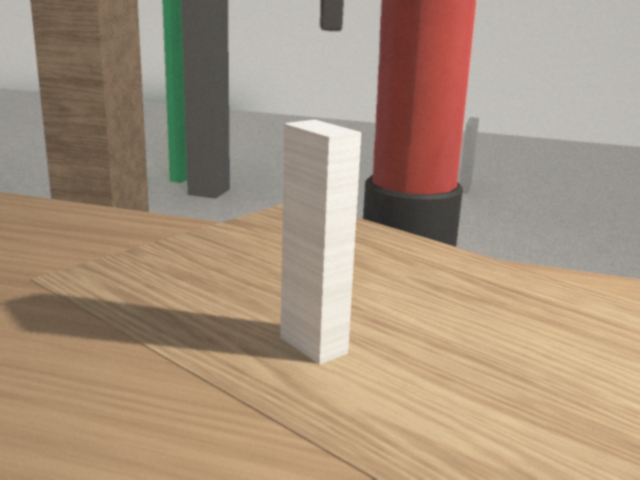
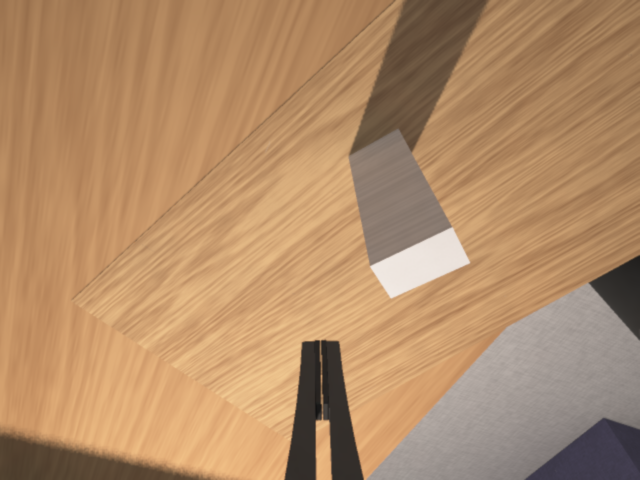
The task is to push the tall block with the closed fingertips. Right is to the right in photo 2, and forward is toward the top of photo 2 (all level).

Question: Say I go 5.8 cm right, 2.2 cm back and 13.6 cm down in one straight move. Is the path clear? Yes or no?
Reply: No
